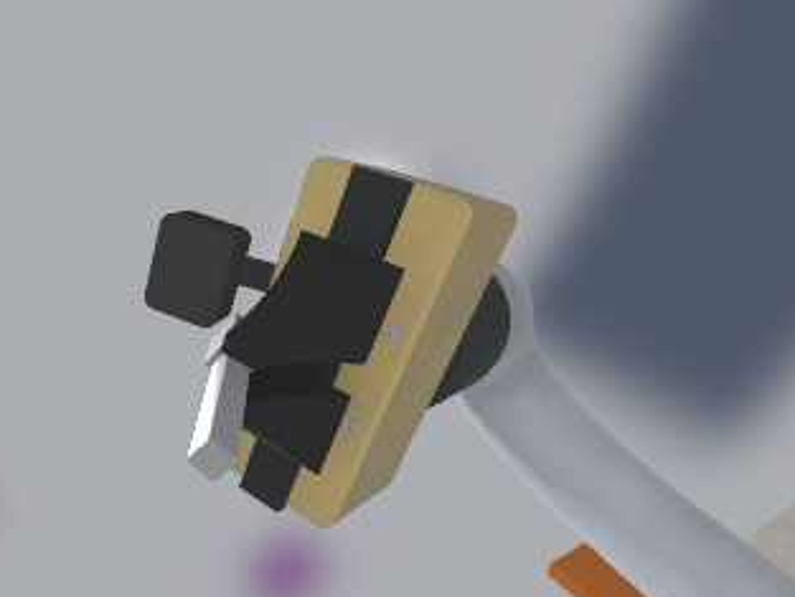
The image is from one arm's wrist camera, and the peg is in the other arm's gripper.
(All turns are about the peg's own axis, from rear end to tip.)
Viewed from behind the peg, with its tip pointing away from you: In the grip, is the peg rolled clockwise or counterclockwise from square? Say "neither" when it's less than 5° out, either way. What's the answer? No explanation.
Counterclockwise
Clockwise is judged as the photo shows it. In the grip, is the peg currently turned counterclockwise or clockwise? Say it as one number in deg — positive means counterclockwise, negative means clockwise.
-27.4
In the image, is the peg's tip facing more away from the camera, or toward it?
Toward
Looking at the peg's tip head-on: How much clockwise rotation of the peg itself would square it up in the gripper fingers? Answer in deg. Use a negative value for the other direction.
-27.4
